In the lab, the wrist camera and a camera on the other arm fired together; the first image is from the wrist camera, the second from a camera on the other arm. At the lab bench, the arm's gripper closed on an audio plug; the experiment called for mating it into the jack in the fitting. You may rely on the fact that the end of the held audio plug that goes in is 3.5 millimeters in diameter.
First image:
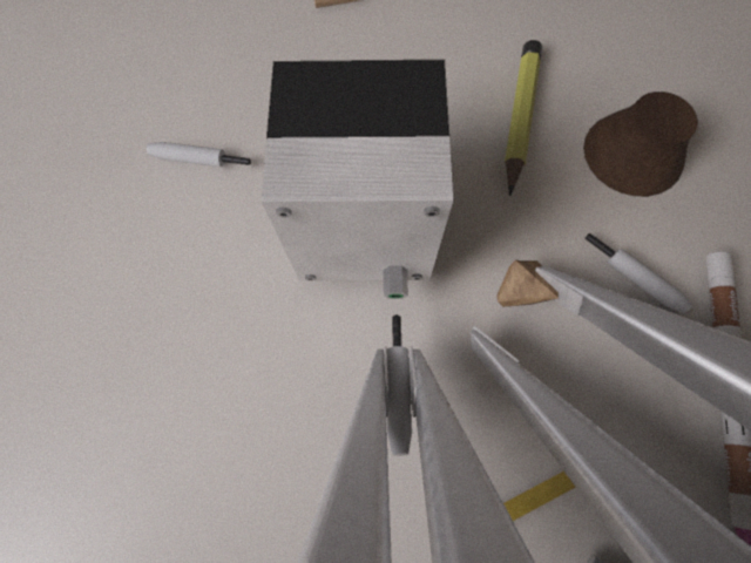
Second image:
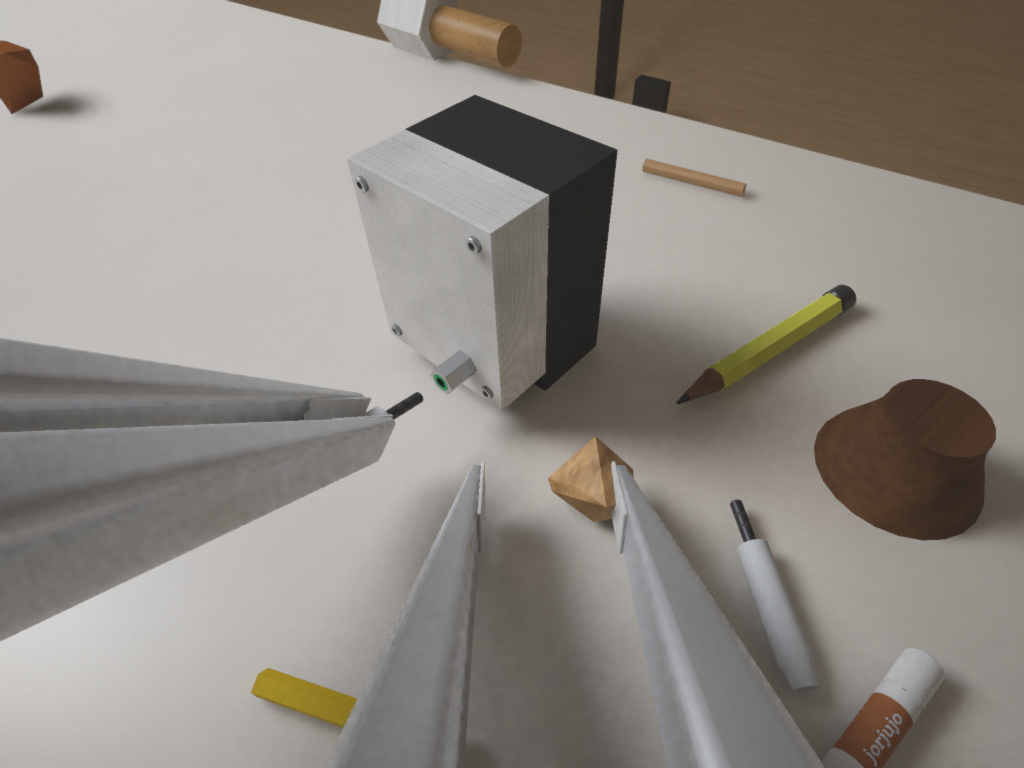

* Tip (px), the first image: (396, 315)
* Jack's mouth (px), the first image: (395, 296)
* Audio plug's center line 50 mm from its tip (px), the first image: (400, 454)
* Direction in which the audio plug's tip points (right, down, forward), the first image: [0.00, -0.87, 0.49]
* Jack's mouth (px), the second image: (440, 382)
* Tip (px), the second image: (420, 396)
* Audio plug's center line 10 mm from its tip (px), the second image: (394, 412)
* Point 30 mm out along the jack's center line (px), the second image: (363, 443)
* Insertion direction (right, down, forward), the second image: [0.67, -0.57, 0.47]
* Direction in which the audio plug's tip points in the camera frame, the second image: [0.66, -0.45, 0.60]
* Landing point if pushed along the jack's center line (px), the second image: (440, 380)
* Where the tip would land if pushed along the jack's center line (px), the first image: (396, 295)

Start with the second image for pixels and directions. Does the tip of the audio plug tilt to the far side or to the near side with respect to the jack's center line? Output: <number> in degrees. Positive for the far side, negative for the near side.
8.3

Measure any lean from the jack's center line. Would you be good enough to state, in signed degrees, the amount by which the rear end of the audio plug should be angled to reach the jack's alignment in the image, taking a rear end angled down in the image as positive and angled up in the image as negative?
+5.7°
